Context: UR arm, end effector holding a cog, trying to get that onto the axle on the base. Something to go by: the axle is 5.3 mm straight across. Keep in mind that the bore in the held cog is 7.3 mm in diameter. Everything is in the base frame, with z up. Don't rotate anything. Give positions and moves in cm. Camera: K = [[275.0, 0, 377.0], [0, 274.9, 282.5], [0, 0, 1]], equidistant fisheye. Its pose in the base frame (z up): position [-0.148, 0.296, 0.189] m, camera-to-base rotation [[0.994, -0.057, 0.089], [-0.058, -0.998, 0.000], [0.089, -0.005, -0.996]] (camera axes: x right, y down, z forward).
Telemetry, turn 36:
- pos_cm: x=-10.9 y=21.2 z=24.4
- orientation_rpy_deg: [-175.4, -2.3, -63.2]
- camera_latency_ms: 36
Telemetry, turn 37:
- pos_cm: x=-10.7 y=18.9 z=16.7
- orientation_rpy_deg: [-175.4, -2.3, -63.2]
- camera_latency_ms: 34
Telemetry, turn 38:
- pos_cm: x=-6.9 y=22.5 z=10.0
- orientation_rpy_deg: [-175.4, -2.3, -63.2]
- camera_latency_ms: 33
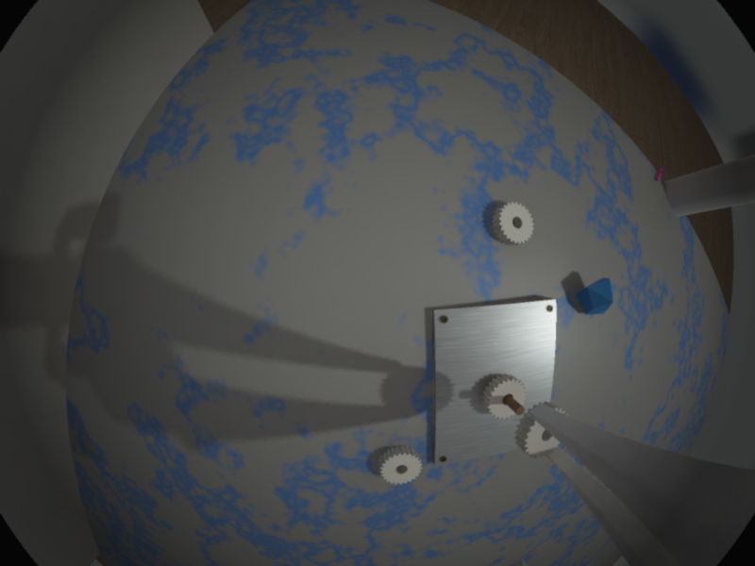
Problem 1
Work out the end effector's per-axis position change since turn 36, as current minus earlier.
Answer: x=4.0 y=1.3 z=-14.4

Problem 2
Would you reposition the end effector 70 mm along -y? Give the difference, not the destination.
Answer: x=0.0 y=-7.0 z=0.0

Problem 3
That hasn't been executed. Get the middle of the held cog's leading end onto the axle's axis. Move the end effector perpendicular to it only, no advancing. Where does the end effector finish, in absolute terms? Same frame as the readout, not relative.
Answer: x=-6.9 y=22.5 z=10.0
